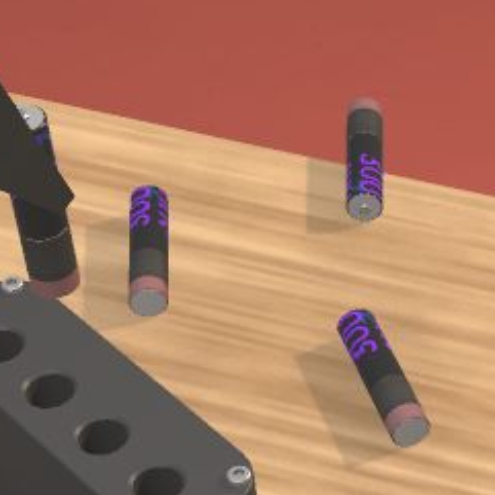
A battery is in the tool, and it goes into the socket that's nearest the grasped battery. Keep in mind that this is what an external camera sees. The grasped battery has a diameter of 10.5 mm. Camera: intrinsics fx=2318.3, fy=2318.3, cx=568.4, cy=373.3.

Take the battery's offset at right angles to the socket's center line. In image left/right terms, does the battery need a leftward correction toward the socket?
No
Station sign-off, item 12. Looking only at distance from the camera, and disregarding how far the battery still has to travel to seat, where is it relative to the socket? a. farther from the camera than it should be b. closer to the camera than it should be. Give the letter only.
a
